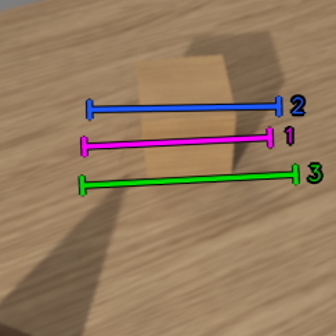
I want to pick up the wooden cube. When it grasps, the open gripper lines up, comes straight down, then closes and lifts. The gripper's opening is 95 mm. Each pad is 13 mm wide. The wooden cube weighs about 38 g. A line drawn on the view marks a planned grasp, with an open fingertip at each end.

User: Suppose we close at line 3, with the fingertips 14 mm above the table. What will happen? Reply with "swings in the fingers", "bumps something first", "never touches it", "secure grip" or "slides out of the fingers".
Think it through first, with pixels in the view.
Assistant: Open fingertips: (82, 185) and (295, 174)
Way in: clear.
Between the pads: nothing. They close 5 mm to the side of it.
Answer: never touches it
